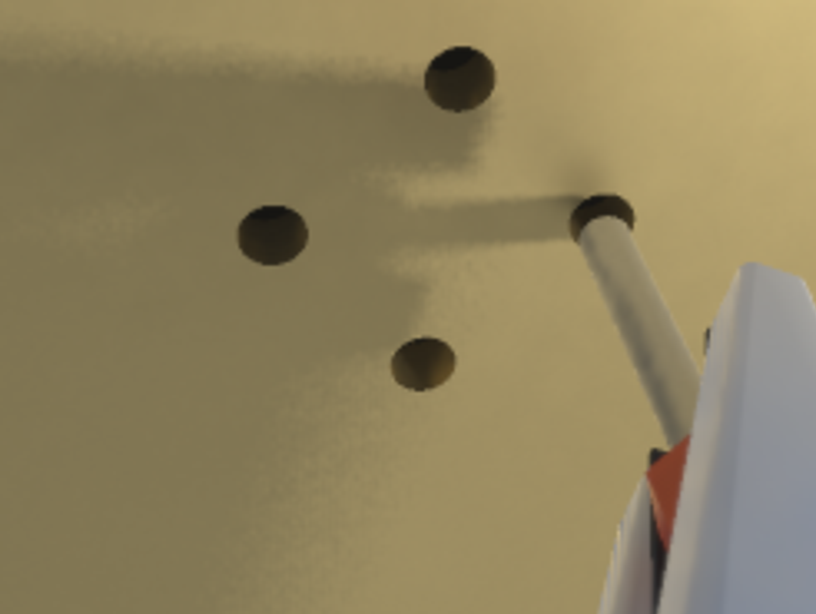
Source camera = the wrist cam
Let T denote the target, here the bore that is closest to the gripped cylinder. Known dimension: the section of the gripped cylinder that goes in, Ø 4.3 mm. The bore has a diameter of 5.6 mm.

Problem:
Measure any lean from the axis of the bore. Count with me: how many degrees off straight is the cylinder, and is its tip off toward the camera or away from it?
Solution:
2 degrees, away from the camera.
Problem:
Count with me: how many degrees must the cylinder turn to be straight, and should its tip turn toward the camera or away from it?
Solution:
2 degrees, toward the camera.
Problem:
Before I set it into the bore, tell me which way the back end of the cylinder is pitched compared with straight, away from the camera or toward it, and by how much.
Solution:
Toward the camera by 2°
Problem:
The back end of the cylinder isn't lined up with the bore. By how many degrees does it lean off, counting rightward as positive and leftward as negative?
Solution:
+2°
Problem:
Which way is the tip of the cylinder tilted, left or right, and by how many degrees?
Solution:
Left, 2 degrees
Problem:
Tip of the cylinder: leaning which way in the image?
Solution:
Left
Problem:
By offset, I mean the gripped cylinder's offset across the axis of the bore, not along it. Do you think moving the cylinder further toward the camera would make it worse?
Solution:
Yes
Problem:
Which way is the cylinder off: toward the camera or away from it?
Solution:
Toward the camera, 1.1 mm.
